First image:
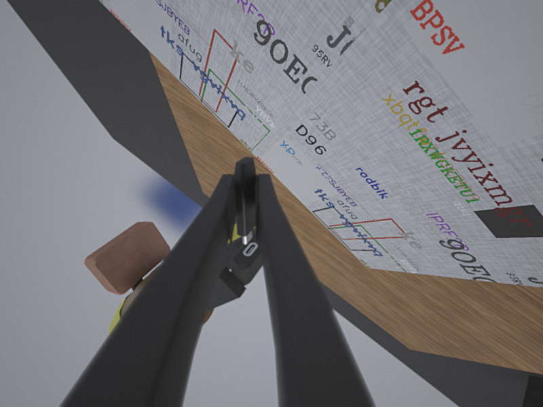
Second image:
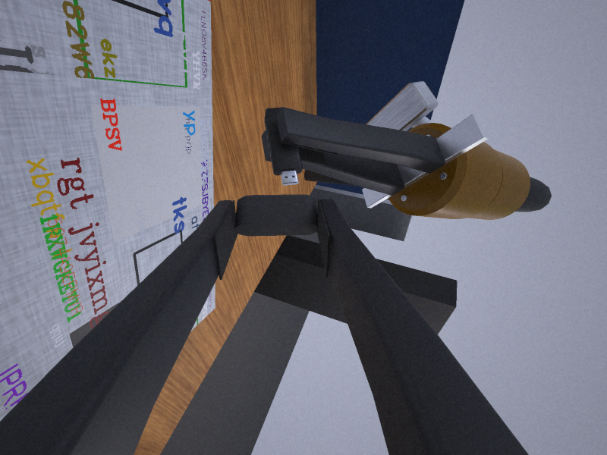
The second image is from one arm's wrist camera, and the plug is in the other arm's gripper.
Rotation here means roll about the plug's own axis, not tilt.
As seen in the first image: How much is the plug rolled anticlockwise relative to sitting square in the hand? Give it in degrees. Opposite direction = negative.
-24

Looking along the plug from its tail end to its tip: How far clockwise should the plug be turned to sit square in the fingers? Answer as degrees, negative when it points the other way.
-24
